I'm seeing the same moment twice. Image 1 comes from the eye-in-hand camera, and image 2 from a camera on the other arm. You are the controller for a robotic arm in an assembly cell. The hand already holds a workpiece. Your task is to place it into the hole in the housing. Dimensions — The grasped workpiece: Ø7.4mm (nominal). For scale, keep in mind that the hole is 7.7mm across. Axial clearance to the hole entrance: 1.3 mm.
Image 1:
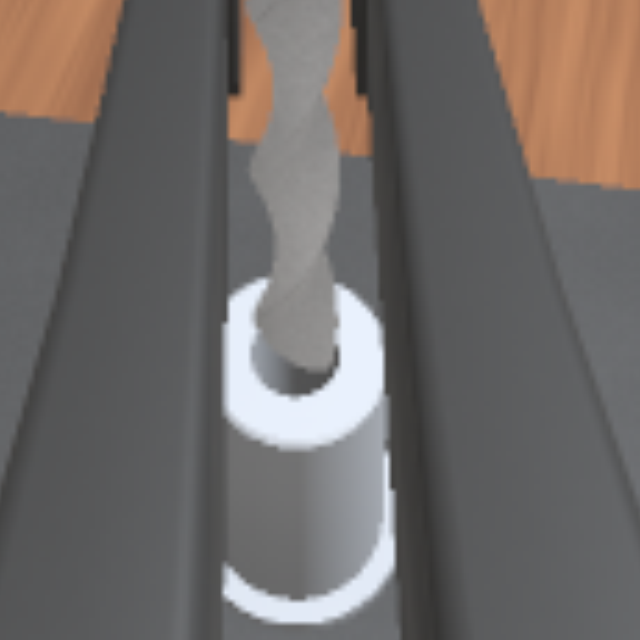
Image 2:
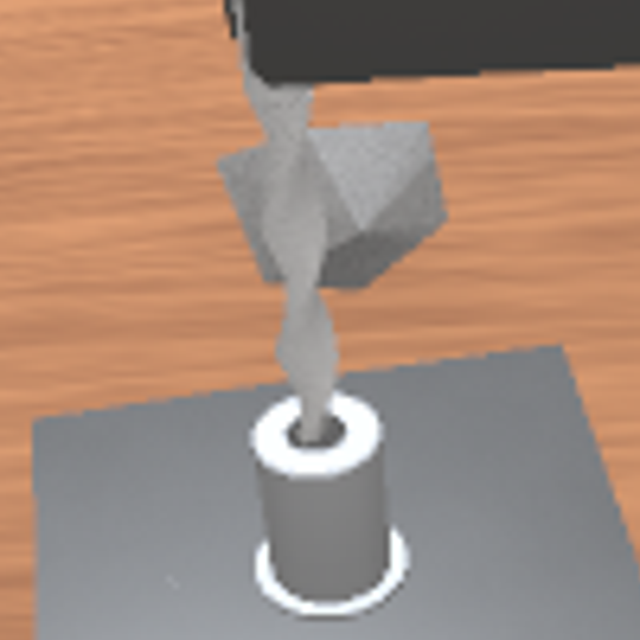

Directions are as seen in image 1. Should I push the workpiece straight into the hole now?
Yes. It's lined up and straight, so guide it straight in.
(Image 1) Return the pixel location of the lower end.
(295, 343)
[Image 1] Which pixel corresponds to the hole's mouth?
(295, 354)
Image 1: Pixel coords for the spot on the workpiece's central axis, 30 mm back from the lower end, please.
(294, 101)
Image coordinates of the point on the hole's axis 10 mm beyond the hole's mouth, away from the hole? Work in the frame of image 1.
(294, 278)
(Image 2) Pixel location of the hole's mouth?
(316, 432)
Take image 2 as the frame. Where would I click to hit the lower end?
(314, 424)
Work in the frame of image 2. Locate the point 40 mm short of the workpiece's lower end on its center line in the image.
(284, 149)
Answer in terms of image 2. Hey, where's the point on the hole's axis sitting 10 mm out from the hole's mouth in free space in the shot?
(309, 369)
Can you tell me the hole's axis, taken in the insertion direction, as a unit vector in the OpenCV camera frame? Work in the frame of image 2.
[0.04, 0.70, 0.71]
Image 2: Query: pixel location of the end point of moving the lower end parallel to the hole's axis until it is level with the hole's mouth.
(315, 432)
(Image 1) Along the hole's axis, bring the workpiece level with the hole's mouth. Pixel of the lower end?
(295, 352)
